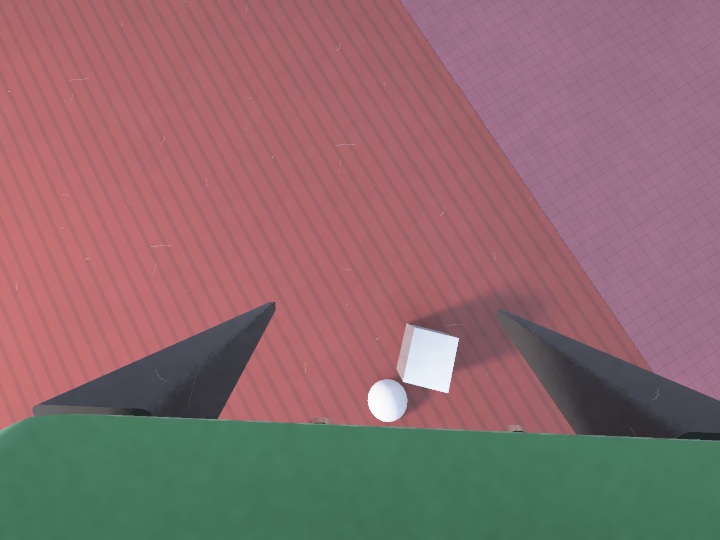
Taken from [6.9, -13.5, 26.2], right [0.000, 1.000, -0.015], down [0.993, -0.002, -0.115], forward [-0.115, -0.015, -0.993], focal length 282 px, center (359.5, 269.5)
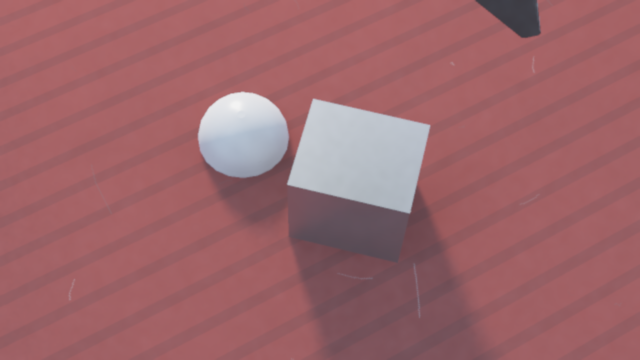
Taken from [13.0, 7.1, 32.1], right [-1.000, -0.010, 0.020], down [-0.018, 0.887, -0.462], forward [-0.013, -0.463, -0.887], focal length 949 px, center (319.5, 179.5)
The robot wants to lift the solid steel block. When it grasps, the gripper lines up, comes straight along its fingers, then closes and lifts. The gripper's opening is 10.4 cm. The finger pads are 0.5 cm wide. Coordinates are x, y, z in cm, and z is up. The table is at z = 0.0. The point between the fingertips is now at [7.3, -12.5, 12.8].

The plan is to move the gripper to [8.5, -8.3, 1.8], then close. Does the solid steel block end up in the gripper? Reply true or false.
true
